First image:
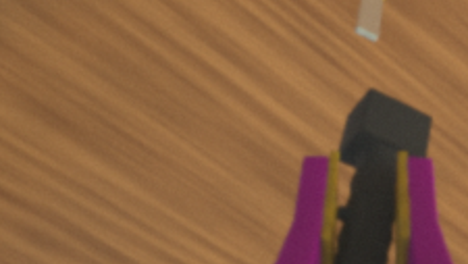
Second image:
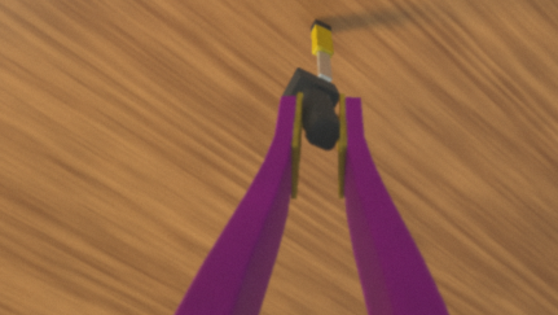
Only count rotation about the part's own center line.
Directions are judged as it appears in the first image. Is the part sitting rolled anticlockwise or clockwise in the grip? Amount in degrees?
27 deg clockwise
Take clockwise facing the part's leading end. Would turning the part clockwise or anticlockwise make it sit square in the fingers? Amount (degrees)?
27 deg clockwise
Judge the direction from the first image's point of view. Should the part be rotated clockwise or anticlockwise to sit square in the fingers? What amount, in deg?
27 deg anticlockwise
